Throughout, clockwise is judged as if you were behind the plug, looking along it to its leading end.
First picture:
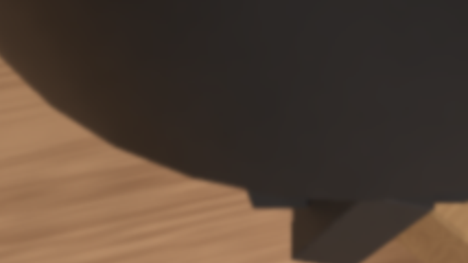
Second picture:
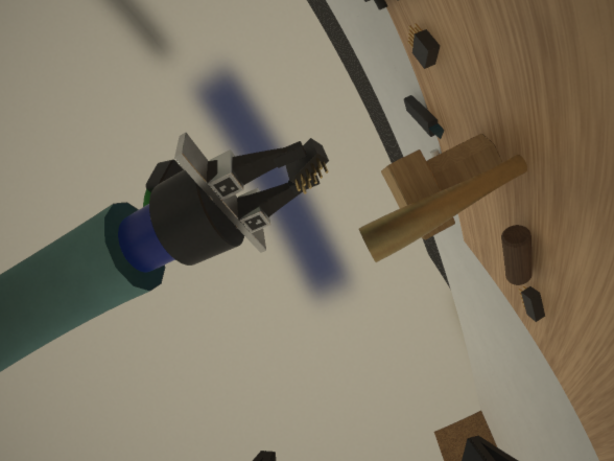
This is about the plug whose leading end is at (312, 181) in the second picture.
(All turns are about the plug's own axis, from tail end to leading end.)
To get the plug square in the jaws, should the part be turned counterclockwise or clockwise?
counterclockwise
